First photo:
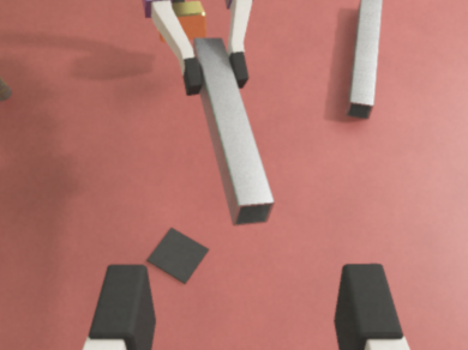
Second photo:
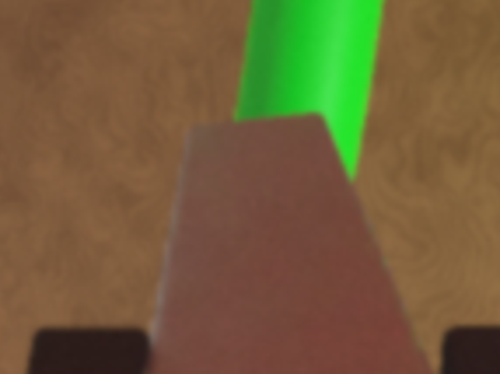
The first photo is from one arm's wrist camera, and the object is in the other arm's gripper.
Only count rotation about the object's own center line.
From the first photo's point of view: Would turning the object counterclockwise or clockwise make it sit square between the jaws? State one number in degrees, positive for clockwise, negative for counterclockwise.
-6

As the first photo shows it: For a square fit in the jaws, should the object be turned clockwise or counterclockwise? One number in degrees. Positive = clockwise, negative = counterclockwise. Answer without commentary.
-6
